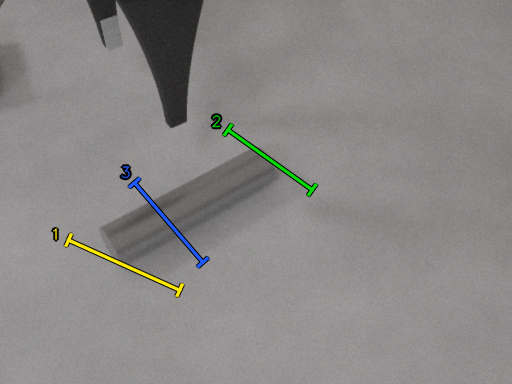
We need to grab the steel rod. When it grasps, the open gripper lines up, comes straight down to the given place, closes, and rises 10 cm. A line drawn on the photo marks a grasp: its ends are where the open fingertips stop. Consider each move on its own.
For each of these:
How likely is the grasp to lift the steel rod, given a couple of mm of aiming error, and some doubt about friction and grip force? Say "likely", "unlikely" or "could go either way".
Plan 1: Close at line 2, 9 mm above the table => unlikely
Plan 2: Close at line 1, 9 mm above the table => unlikely
